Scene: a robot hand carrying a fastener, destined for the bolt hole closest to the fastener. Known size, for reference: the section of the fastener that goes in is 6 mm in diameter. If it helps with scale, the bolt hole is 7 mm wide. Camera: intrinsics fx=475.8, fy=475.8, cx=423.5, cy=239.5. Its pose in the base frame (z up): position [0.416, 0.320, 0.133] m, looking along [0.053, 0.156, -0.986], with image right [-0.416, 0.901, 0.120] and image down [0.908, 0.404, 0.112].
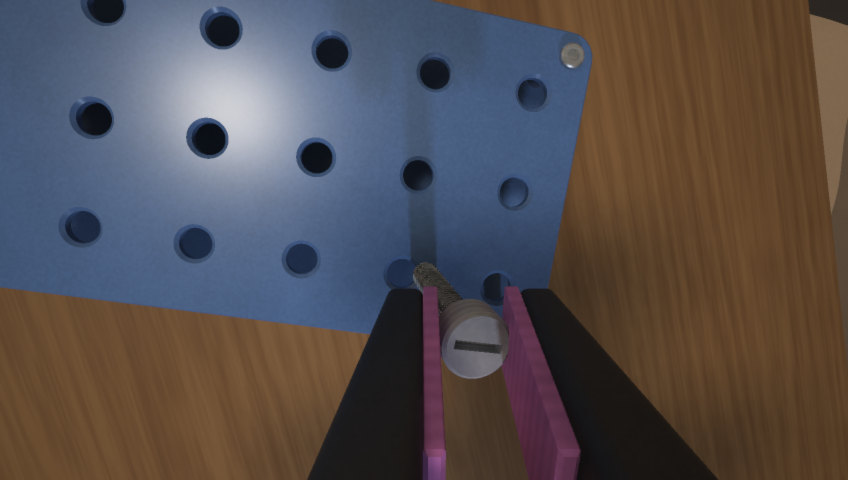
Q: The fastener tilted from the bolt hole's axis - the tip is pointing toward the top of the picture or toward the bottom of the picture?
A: up
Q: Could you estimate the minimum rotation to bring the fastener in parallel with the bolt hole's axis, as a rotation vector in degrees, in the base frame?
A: [8, -4, 0]
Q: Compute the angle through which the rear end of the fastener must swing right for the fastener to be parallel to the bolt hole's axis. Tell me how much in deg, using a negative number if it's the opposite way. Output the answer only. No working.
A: -6
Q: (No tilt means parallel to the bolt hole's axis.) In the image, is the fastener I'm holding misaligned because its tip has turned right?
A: No
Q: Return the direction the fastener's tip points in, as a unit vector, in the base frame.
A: [-0.07, -0.14, -0.99]
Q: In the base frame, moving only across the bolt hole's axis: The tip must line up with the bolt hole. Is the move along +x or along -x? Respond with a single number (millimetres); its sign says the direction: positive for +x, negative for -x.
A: 2.2
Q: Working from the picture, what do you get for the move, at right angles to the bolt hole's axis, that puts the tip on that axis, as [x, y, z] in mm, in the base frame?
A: [2.2, -4.7, 0.0]
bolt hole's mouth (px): (402, 274)
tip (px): (424, 274)
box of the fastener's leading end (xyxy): [412, 262, 437, 286]
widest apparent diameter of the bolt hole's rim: 30 px
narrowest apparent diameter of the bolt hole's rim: 29 px
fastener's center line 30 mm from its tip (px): (463, 326)
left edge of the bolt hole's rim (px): (387, 274)
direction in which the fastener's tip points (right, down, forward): [-0.22, -0.23, 0.95]
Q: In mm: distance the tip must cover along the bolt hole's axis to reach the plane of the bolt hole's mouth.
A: Unclear from nearly end-on: about 0 to 7 mm. A side view would settle it.
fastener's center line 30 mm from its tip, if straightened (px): (446, 307)
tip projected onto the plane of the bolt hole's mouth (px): (424, 273)
